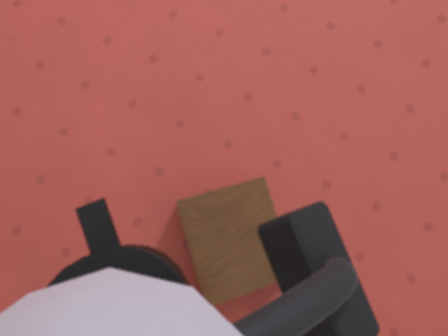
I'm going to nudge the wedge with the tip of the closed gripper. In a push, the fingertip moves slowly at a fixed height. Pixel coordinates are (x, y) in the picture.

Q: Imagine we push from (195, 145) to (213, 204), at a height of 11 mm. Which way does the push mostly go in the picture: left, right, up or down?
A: down

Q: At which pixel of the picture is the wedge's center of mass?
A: (224, 242)

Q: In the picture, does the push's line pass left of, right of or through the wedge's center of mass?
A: Through it

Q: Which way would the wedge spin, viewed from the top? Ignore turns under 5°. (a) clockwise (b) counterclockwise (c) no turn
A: c
